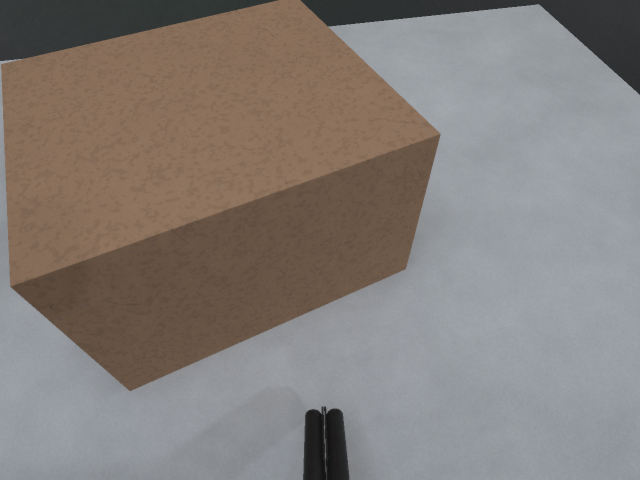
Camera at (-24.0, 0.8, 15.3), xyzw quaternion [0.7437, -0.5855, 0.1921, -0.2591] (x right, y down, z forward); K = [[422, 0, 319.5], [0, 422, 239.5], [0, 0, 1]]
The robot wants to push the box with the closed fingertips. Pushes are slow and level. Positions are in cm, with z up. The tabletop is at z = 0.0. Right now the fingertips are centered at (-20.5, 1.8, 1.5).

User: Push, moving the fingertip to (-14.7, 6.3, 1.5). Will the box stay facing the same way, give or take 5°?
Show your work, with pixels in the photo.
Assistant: The push goes from (324, 420) to (249, 246).
In the photo, it goes mostly up.
The center of mass is at (220, 175). Projected to the push's height, it's at (230, 211).
The push's line passes through the center of mass.
Pushing up, through the center of mass, slides it with almost no turn.
Answer: Yes.
